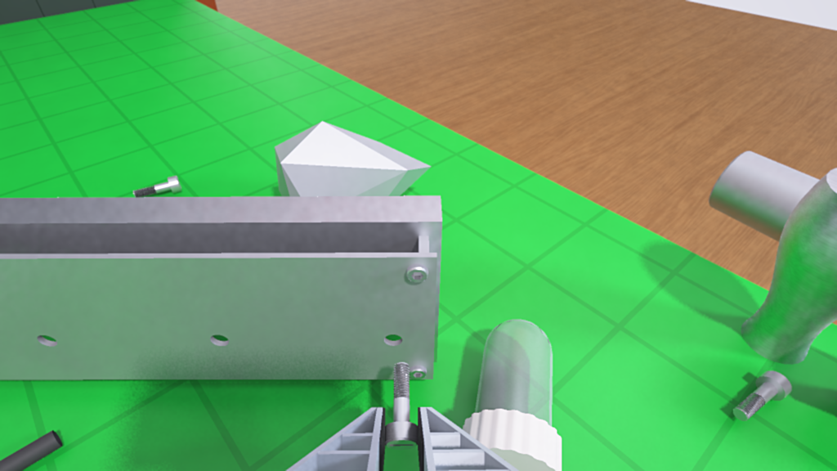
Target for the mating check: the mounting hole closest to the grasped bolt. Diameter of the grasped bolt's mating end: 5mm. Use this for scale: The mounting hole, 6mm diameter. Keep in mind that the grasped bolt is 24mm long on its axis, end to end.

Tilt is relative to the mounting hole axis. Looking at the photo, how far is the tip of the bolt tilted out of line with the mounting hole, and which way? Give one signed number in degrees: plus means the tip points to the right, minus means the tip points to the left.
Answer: -2°

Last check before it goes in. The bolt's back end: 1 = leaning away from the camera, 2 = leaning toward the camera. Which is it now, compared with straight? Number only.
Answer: 1

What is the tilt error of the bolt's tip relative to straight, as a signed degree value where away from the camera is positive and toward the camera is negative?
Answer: -8°

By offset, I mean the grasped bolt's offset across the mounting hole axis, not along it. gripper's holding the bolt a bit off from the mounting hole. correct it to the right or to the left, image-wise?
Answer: to the left

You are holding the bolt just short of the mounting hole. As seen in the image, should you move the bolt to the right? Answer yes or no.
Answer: No
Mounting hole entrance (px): [393, 340]
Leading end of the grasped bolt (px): [401, 365]
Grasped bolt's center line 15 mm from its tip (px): [401, 413]
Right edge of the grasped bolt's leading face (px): [409, 365]
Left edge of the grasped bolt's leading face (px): [393, 365]
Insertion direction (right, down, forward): [0.00, -0.65, 0.76]
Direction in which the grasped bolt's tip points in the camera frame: [-0.02, -0.75, 0.66]
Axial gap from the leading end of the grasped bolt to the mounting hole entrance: 9.7 mm
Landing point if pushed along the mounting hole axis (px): [402, 340]
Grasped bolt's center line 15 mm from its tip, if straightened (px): [400, 410]
